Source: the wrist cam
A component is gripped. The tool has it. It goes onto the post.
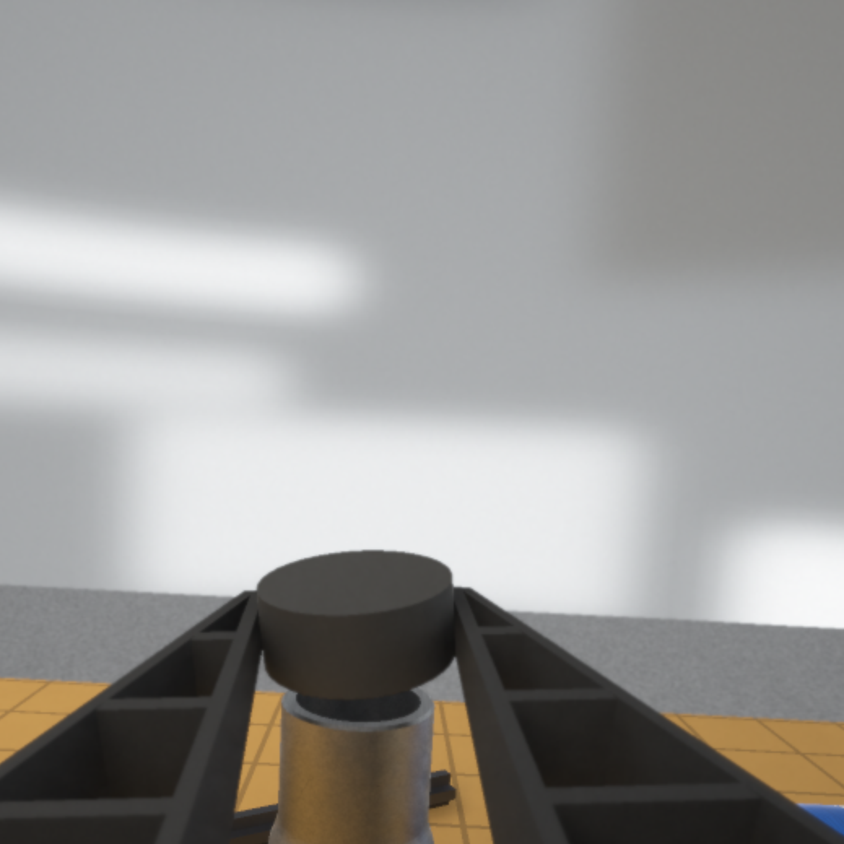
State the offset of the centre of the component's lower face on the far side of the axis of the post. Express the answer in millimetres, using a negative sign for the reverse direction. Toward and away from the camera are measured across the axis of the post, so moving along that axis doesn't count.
-0.7

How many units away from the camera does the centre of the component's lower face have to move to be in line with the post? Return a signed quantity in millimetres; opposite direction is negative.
+0.7

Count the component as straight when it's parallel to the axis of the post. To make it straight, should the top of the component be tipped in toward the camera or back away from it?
It should be tipped 8 degrees back away from the camera.

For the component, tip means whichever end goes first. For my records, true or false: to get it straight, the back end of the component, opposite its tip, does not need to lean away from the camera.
False

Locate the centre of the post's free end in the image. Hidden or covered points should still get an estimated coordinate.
(358, 698)

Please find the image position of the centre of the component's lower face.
(359, 654)

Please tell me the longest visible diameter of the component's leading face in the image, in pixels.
191

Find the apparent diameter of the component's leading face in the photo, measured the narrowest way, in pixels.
81

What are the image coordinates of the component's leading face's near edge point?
(359, 700)

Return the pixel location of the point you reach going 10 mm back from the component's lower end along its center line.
(356, 596)

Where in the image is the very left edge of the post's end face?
(285, 695)

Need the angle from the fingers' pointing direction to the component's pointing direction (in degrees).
97

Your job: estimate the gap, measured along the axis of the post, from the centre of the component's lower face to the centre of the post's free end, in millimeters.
7.7

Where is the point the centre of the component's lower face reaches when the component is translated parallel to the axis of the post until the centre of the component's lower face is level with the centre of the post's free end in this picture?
(357, 699)
